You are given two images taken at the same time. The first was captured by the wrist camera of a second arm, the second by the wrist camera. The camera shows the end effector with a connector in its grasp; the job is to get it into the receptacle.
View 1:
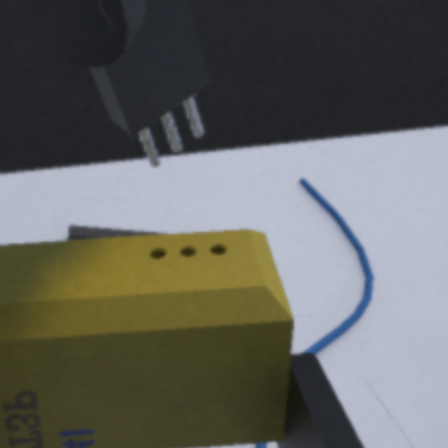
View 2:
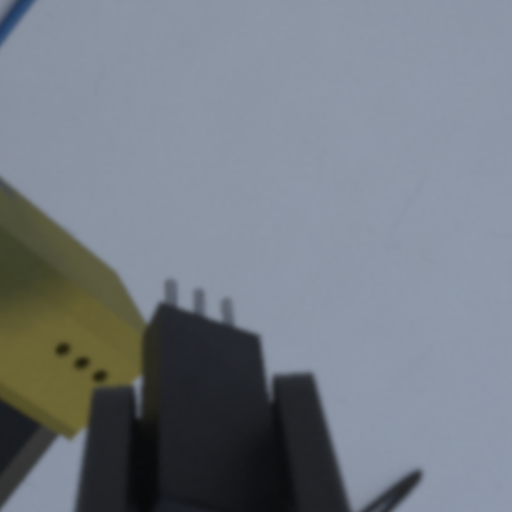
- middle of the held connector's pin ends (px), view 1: [177, 148]
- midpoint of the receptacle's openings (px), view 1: [187, 250]
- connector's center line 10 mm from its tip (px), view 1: [148, 66]
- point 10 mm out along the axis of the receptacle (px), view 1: [187, 145]
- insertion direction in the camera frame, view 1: [0.01, 0.83, 0.55]
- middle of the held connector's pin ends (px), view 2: [198, 293]
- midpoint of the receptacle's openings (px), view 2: [81, 363]
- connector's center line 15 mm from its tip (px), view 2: [206, 409]
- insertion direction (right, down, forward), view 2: [-0.42, -0.46, 0.78]
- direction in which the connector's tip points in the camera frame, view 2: [-0.08, -0.44, 0.89]
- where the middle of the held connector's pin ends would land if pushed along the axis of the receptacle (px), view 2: [184, 272]
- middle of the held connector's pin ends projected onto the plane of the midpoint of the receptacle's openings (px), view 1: [177, 177]

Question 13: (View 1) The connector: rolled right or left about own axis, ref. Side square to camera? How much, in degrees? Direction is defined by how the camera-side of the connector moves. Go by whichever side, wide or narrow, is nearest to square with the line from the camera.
22° right

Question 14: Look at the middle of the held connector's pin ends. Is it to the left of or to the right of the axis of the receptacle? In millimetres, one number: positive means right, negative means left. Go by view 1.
-1

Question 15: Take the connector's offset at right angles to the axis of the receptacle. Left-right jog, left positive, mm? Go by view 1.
-1 mm

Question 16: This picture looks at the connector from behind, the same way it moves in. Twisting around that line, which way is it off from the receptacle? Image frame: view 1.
Counterclockwise.

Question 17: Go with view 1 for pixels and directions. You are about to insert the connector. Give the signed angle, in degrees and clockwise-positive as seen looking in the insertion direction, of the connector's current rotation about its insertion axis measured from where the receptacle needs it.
-28°

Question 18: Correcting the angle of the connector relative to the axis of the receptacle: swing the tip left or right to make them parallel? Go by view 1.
left

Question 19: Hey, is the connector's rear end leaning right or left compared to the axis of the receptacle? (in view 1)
left

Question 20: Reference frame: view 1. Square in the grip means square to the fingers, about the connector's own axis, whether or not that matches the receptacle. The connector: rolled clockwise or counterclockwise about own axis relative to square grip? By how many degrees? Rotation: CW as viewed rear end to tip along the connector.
27° clockwise

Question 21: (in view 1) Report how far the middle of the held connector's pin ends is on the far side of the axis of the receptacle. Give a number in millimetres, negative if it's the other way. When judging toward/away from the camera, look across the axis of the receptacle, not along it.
+12

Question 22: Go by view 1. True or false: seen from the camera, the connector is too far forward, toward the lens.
False

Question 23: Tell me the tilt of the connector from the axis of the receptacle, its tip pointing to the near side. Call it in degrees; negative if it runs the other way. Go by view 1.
-16
